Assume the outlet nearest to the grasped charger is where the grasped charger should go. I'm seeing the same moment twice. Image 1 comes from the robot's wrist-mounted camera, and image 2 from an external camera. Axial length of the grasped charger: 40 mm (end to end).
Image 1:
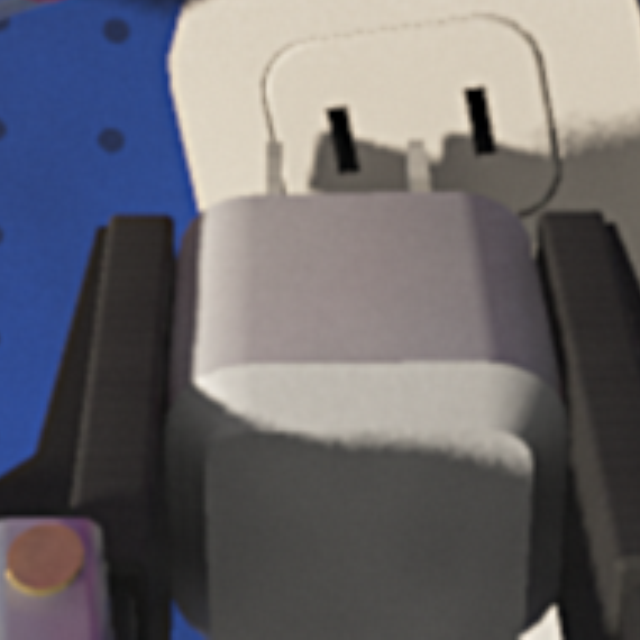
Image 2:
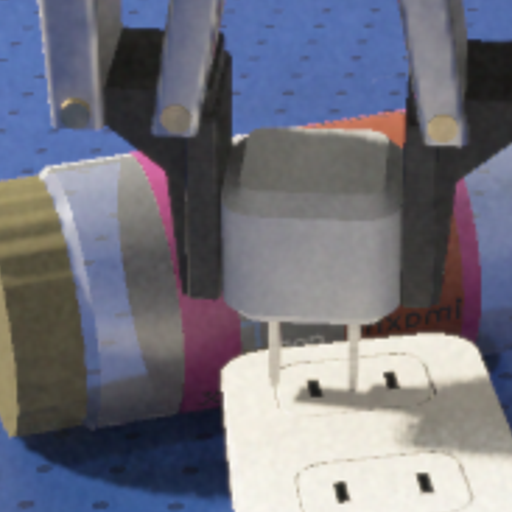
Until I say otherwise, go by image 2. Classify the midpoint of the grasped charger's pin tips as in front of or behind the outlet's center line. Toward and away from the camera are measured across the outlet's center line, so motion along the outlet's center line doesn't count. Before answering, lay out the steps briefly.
Image 2: tip at [314, 379], outlet at [353, 384]
Image 1: tip at [344, 166], outlet at [411, 130]
Let g be the gap along the axis, d the offset away from image 2's camera, and s the offset to the right in image 2
s ≈ -6.2 mm
In image 2 it looks 1.2 mm out along the axis: 0.9 g + 0.43 d = 1.2
In image 1 it looks 3.1 mm out along the axis: 0.5 g - 0.87 d - 0.06 s = 3.1
Solving: g = 2.2 mm, d = -1.9 mm
So: In front

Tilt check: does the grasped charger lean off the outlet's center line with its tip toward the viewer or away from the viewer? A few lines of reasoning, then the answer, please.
If it were straight, the grasped charger would be seen about 64° from end-on
It's seen about 57° from end-on
Its back end leans 64 - 57 = 7° toward the viewer, so its tip points away from the viewer
So: Away

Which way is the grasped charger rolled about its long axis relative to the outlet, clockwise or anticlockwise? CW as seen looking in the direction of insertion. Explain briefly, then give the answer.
Across its tip, its midline runs from [270, 377] to [358, 380]
Matched to the outlet, that would run from [271, 382] to [357, 376]
So it's rolled about 11° clockwise
So: Clockwise

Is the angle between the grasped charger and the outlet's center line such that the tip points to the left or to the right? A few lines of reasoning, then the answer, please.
Tip at [314, 379]
30 mm back along its center line: [314, 218]
If it were straight, that would be at [303, 208]
The difference has a component of 10.8 px to the right
At about 6.37 px/mm, that's 10.8 / 6.37 = 1.7 mm
Its back end leans asin(1.7 / 30) = 3° that way, so its tip points to the left
So: Left
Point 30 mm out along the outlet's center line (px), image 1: [414, 338]
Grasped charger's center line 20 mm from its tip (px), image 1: [354, 328]
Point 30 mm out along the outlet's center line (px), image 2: [343, 214]
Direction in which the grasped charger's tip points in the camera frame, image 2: [-0.02, 0.86, 0.52]
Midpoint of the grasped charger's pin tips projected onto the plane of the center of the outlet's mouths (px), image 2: [315, 391]
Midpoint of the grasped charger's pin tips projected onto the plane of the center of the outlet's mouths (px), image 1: [345, 153]

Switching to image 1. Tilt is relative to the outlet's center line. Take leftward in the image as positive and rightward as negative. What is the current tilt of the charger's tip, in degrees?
4°

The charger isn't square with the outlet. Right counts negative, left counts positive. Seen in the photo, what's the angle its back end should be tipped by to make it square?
4°

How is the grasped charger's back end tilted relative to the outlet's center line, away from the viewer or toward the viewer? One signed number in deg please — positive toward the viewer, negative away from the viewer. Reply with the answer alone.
-7

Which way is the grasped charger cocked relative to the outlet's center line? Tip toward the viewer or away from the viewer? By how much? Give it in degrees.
7° toward
